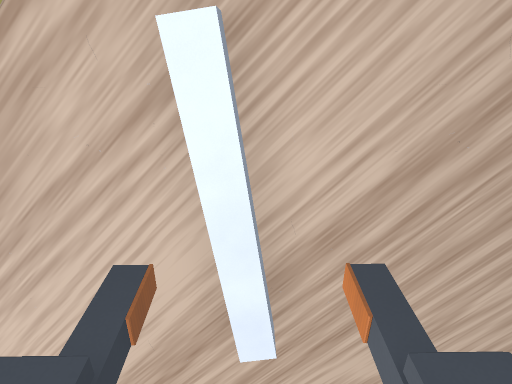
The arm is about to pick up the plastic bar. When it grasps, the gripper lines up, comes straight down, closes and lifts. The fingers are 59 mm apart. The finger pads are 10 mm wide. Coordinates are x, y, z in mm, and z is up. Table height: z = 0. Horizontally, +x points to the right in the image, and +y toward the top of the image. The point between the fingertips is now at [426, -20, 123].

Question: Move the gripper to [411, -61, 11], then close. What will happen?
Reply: It's held firmly, and lifts cleanly.

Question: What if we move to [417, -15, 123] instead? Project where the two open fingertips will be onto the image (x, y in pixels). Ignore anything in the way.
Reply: [122, 262] and [315, 261]

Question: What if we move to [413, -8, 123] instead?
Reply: [104, 243] and [304, 243]
